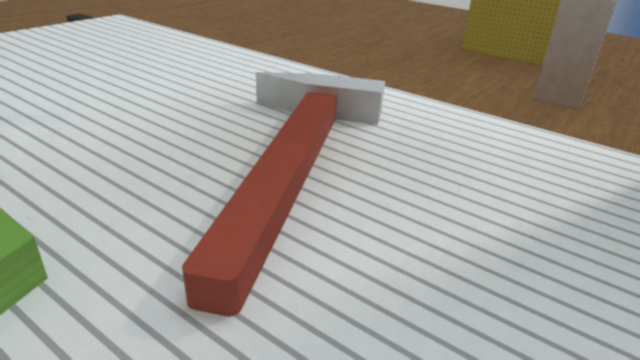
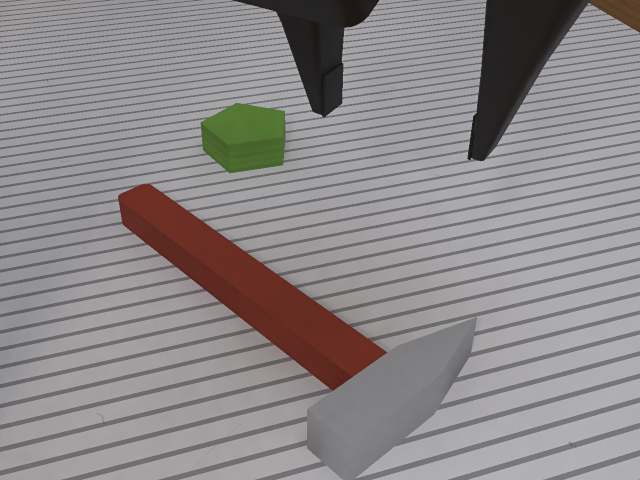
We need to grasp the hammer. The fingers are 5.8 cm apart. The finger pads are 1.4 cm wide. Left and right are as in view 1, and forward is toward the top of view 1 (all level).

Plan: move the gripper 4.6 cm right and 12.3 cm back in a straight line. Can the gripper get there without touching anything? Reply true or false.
true
